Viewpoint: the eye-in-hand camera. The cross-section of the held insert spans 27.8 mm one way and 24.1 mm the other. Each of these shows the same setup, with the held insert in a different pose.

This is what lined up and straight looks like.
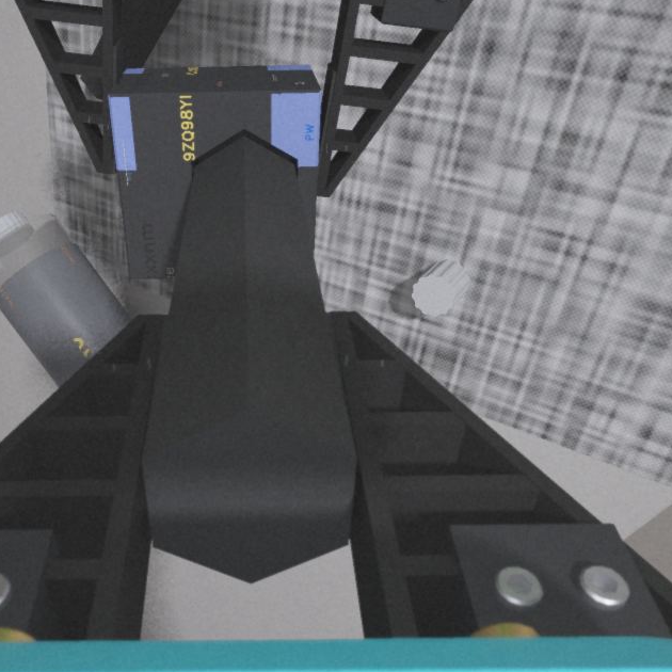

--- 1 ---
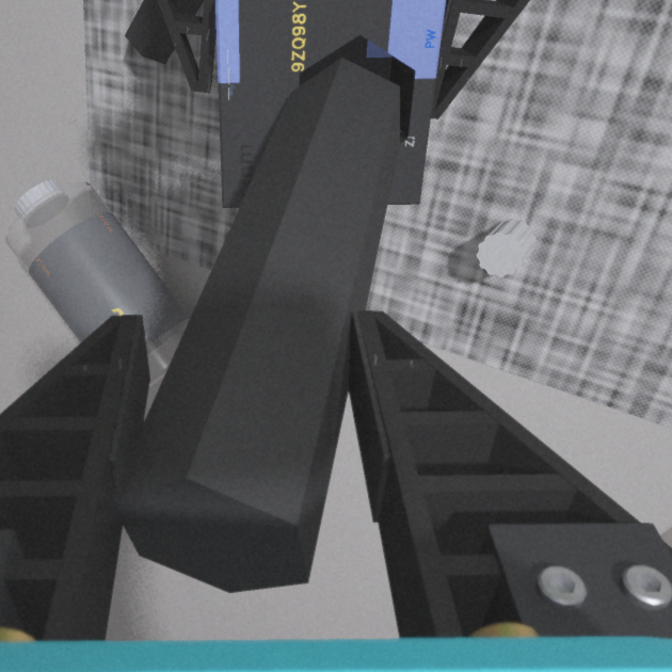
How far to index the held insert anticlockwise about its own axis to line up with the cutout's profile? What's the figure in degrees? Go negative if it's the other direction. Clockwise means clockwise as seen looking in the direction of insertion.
-7

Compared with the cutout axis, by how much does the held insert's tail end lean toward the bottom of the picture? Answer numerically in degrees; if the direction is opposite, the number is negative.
15

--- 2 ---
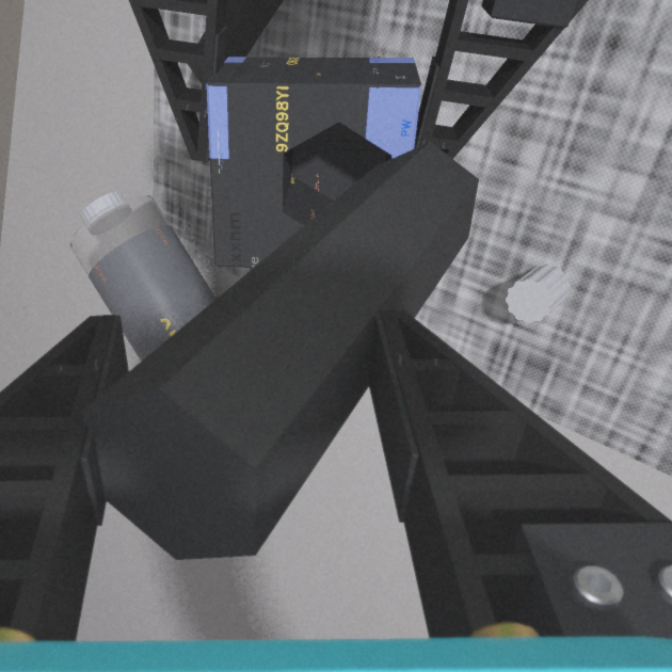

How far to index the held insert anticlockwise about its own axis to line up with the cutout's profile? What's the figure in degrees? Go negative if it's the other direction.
0

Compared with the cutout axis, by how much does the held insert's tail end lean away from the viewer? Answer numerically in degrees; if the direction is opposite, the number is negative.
-3

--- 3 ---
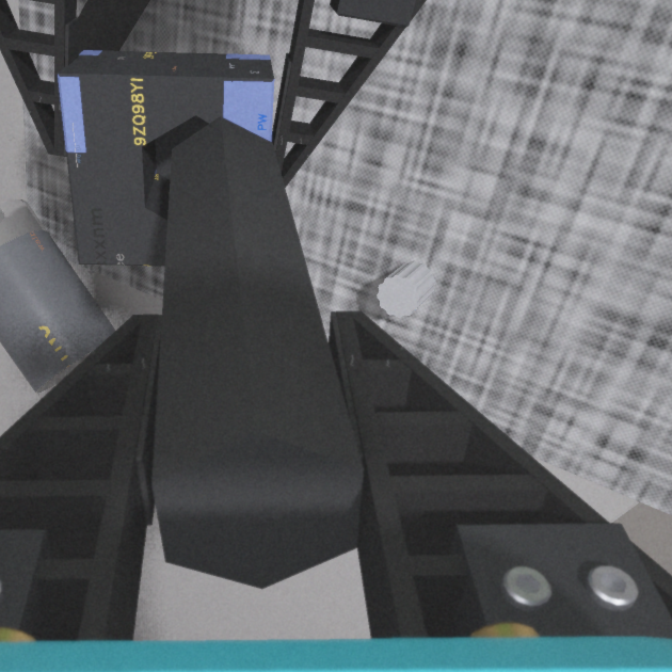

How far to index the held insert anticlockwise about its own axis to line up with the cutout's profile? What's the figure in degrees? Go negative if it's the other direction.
-4

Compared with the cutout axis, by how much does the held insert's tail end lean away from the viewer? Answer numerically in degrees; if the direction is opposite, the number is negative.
3

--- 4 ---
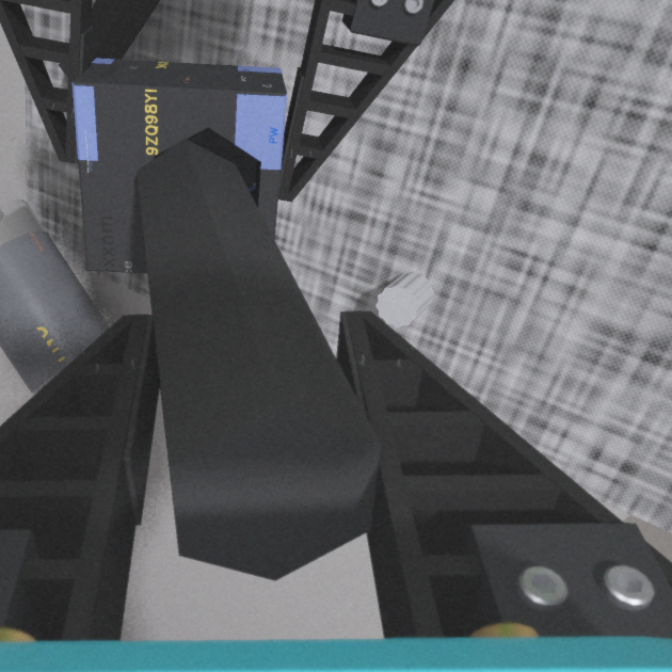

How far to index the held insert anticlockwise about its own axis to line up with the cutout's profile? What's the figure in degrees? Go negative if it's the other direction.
-4

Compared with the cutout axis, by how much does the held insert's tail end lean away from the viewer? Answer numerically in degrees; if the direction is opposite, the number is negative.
-2

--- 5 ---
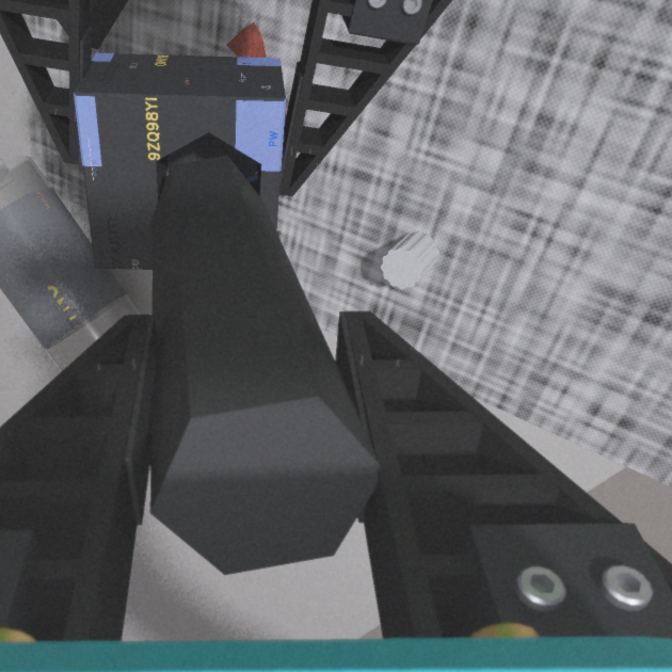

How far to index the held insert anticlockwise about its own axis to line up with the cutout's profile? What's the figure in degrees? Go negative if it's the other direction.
21

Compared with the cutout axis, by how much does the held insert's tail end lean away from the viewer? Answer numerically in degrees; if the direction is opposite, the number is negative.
-10

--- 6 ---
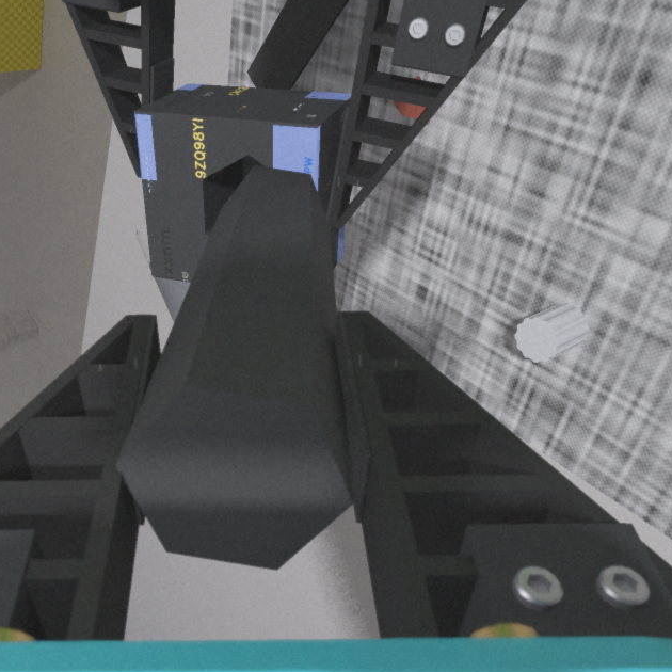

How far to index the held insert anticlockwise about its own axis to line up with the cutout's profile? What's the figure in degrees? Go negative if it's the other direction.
-23

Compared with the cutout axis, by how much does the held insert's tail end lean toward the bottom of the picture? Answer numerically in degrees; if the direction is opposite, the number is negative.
-6

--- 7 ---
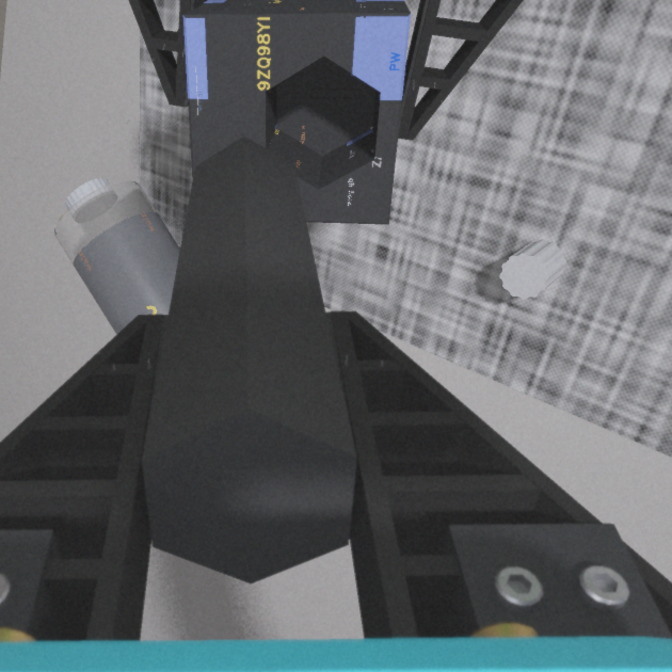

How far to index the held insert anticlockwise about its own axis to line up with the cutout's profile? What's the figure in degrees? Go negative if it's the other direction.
0

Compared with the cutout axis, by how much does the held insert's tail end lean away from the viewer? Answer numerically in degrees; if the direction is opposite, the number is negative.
-2
